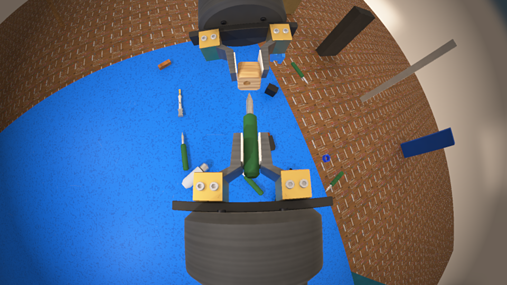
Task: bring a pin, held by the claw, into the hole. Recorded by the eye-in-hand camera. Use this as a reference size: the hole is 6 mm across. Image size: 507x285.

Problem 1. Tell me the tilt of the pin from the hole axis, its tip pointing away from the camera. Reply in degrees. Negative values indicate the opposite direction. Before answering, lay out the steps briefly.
If it were straight, the pin would be seen about 54° from end-on
It's seen about 50° from end-on
Its back end leans 54 - 50 = 4° nearer to the camera, so its tip points further from the camera
Final answer: +4
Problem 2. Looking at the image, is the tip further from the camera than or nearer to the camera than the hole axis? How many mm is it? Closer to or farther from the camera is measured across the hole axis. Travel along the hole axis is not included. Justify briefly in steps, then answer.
Tip at (249, 93), hole at (246, 83)
Gap along the axis ≈ 10.4 mm
Pushed straight in, it lands at (249, 83)
Its miss has a component of 0.0 px nearer to the camera
Scale that way ≈ 0.75 px/mm
Offset = 0.0 / 0.75 = 0.0 mm
Final answer: 0.0 mm
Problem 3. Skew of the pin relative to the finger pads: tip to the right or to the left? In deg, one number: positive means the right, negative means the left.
0
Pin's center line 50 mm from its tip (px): (251, 151)
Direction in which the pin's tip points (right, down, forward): [-0.04, -0.91, 0.42]
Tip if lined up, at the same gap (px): (247, 93)
